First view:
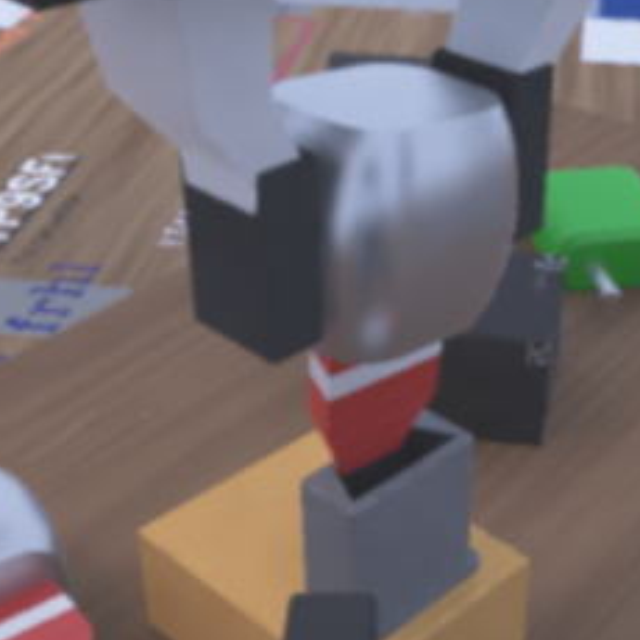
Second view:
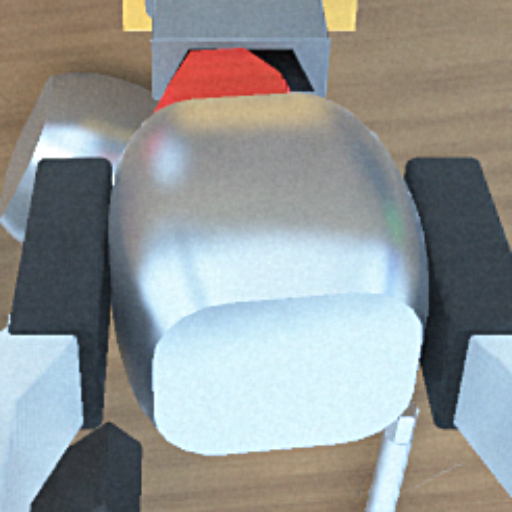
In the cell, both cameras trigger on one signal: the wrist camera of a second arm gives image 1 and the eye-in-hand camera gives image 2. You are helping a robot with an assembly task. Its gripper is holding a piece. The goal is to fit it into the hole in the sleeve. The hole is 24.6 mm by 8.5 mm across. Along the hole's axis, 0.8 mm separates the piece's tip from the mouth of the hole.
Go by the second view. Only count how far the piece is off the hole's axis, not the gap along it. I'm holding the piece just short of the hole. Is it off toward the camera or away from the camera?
It's off toward the camera.

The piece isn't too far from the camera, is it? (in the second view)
No, it isn't.

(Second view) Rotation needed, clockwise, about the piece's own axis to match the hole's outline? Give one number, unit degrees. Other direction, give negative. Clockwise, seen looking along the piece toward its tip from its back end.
0

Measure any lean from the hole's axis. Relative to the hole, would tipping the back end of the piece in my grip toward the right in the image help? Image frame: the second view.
No

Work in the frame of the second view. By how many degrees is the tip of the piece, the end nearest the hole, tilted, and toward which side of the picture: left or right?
6° to the left
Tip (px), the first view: (360, 456)
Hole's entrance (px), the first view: (389, 456)
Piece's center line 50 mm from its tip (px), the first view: (382, 161)
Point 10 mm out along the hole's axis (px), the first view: (388, 405)
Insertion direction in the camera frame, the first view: [-0.02, 0.85, 0.52]
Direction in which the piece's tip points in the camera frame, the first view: [-0.09, 0.89, 0.45]
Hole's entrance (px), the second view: (240, 70)
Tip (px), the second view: (217, 60)
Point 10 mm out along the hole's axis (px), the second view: (242, 110)
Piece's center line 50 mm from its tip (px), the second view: (271, 307)
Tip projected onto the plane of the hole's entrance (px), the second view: (217, 57)
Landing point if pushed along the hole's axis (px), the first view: (360, 459)
